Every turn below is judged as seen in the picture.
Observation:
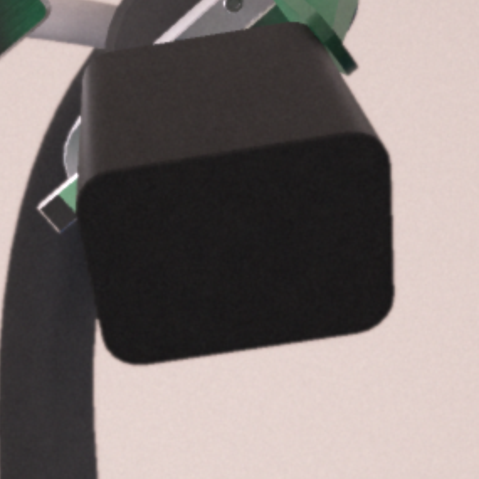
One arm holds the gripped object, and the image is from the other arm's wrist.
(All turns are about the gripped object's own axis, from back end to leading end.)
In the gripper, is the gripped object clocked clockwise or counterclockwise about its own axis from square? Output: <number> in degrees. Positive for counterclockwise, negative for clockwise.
-31
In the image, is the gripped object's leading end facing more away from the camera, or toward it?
toward
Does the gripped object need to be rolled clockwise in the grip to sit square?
no
